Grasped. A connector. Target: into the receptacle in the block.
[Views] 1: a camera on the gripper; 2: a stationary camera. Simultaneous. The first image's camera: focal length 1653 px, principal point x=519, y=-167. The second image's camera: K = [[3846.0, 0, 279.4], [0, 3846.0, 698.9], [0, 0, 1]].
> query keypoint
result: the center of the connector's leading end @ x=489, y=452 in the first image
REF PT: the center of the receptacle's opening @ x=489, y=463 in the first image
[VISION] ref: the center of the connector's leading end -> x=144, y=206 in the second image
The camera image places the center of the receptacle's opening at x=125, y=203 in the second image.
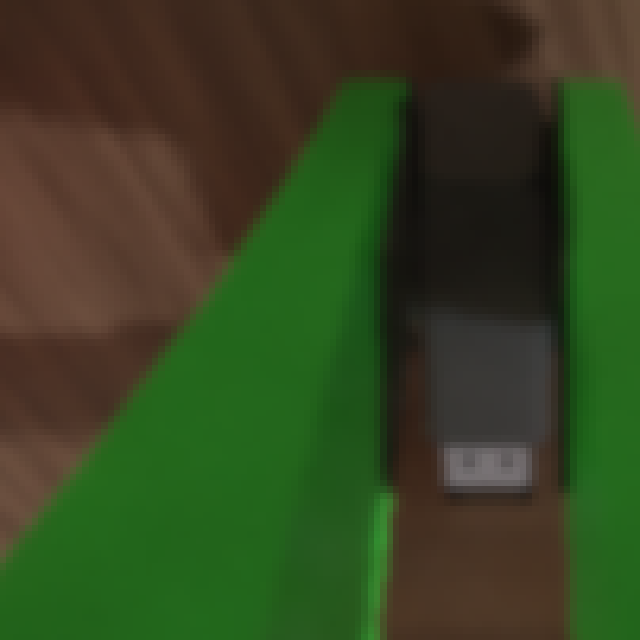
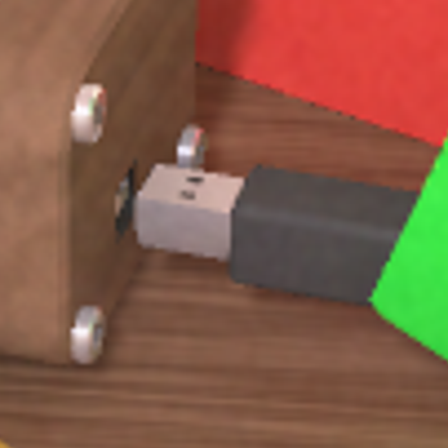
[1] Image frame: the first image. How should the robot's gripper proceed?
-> It's lined up and straight, so push it straight in.
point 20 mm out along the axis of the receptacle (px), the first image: x=486, y=360
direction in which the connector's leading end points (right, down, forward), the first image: [0.00, 0.72, 0.69]
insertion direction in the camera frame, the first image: [0.00, 0.72, 0.69]
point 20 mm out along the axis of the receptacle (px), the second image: x=287, y=231
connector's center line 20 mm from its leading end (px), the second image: x=306, y=234
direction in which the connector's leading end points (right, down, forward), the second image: [-0.97, -0.19, 0.18]
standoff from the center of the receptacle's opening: 2 mm
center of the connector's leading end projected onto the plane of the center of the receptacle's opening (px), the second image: x=125, y=203
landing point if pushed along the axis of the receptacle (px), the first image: x=489, y=463
